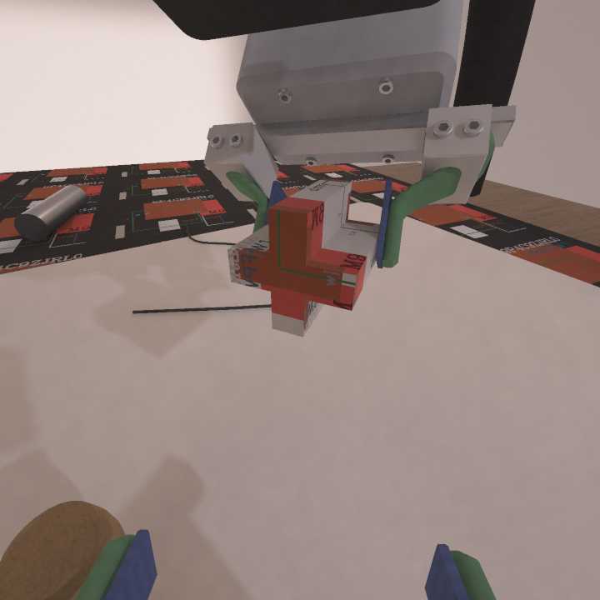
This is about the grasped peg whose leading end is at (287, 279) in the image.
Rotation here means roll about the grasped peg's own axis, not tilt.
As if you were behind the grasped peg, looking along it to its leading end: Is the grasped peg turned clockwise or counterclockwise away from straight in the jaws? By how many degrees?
5.3° counterclockwise

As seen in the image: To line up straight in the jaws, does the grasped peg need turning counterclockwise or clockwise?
Counterclockwise

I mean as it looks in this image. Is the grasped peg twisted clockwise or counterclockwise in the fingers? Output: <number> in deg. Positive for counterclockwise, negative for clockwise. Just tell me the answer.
-5.3
